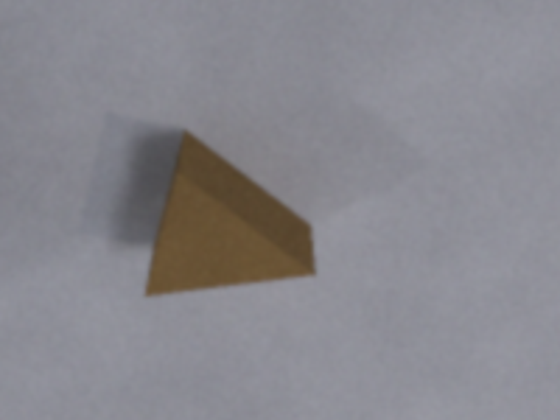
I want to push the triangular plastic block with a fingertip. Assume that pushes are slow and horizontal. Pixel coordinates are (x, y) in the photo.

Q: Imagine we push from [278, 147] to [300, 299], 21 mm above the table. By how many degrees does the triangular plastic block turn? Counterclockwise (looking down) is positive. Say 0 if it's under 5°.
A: -35
